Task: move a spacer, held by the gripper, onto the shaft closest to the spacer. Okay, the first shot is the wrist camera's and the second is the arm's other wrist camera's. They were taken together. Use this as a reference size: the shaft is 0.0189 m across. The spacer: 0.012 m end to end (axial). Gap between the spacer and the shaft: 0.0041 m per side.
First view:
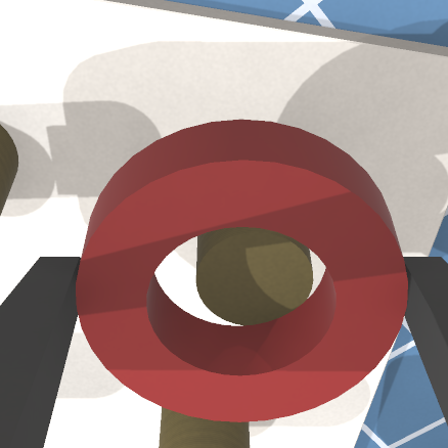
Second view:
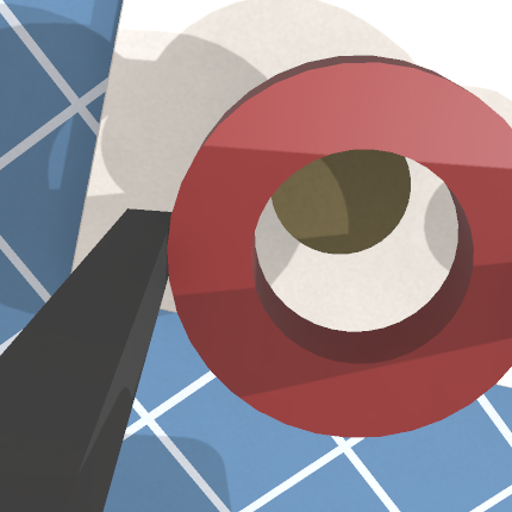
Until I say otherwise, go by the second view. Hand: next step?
Move the spacer 6.2 mm toward the top of the picture. Then slide it straight on.
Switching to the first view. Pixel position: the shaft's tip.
(254, 281)
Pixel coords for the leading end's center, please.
(239, 258)
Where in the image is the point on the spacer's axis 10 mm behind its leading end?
(240, 298)
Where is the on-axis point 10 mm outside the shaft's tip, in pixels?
(256, 320)
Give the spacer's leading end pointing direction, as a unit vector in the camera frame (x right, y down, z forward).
[0.01, -0.60, 0.80]
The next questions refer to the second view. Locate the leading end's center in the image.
(356, 235)
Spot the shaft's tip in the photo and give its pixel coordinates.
(340, 186)
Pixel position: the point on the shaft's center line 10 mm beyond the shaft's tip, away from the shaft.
(344, 202)
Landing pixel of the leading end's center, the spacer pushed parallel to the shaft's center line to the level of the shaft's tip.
(355, 231)
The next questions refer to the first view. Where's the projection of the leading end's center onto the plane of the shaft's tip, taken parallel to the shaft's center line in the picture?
(239, 250)
